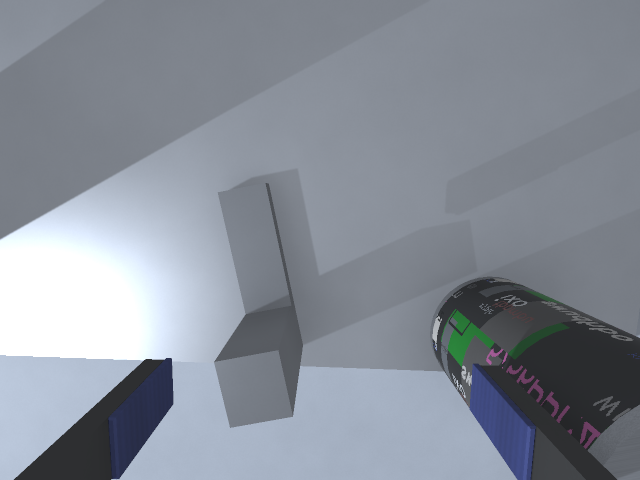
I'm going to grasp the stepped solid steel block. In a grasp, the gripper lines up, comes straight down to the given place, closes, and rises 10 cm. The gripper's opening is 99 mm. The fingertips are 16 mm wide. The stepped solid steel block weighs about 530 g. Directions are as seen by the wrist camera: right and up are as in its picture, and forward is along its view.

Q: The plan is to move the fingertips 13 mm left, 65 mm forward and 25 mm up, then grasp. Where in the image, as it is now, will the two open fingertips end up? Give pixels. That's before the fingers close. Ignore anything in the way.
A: (198, 282) and (391, 285)

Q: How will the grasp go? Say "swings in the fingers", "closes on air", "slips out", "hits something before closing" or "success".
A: closes on air

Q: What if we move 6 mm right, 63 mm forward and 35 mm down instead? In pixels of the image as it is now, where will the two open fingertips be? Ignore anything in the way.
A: (236, 400) and (430, 404)

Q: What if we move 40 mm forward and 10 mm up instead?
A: (209, 323) and (432, 327)

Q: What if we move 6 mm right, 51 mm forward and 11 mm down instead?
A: (229, 361) and (438, 365)
